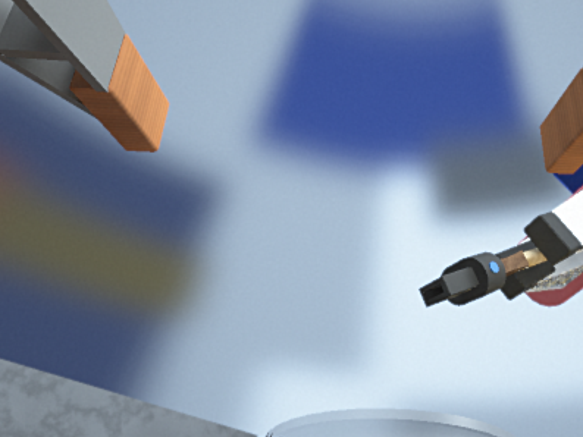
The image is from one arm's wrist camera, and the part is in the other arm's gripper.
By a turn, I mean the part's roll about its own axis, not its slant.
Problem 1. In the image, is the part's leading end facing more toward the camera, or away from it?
Toward

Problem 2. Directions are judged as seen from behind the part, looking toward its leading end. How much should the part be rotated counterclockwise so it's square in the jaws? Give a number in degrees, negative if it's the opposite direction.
-13

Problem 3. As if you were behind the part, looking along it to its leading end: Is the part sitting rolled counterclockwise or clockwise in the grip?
Counterclockwise

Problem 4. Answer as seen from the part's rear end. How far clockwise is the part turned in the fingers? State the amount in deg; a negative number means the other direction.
-13
